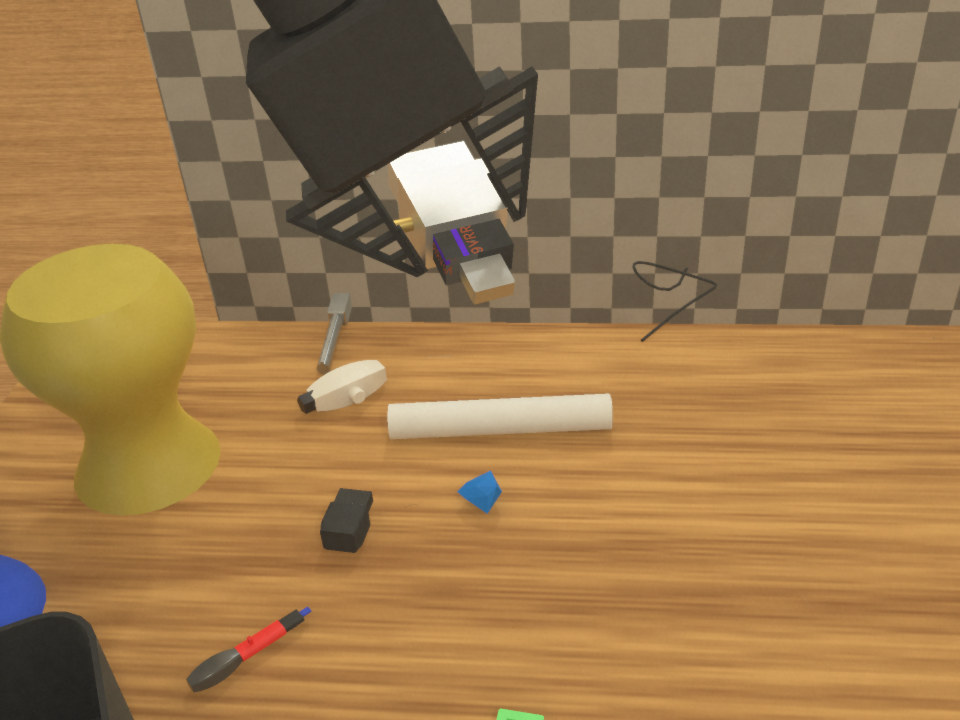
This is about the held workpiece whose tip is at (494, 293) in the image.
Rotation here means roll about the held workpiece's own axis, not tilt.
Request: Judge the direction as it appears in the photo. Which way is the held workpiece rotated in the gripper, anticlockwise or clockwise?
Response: Clockwise
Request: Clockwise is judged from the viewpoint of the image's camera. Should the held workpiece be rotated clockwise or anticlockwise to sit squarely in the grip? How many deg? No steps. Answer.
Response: Anticlockwise, 25 deg
